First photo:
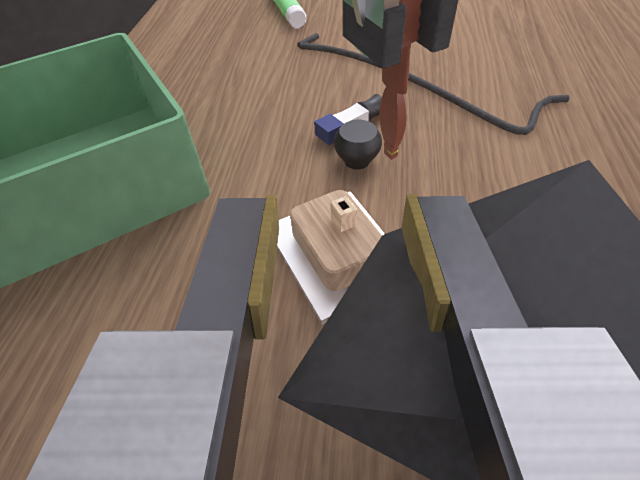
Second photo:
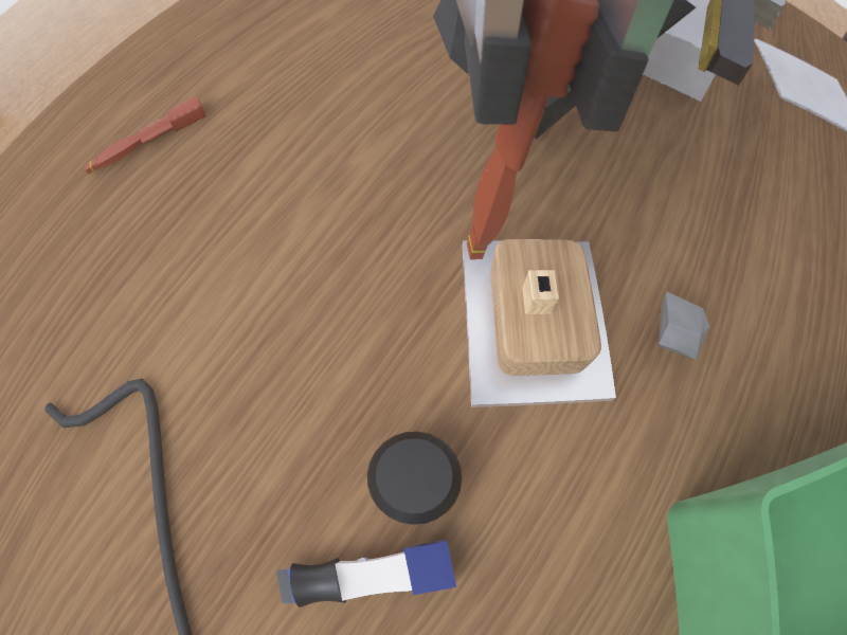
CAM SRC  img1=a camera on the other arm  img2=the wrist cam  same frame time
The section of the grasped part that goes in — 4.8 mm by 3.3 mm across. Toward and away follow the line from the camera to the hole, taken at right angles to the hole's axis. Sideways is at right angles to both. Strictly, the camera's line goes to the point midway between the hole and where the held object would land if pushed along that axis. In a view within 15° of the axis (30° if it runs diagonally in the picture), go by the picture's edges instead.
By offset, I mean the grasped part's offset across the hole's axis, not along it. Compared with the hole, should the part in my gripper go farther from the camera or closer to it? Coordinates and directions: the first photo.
It should go closer to the camera.
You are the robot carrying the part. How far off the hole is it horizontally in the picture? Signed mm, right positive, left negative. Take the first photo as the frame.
+18 mm
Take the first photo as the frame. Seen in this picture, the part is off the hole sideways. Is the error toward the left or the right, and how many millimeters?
Toward the right, 18 mm
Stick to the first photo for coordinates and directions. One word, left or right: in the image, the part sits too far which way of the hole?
right
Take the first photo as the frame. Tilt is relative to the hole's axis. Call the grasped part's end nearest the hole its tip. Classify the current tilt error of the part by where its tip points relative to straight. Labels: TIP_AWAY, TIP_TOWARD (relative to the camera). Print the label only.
TIP_AWAY
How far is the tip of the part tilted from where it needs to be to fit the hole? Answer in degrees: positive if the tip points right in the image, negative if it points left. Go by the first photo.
+3°
